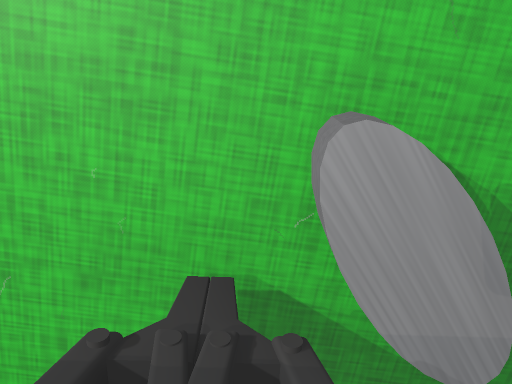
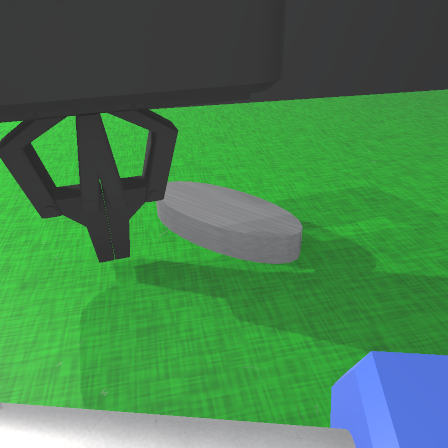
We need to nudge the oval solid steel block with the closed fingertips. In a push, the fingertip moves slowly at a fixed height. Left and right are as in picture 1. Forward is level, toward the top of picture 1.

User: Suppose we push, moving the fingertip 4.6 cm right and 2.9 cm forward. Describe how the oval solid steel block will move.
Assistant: It slides, and turns clockwise by about 35° (seen from above).

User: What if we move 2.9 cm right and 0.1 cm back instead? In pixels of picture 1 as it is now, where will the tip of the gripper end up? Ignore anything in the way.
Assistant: (311, 298)

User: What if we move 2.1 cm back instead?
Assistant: (213, 355)

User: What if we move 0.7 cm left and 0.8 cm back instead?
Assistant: (188, 319)
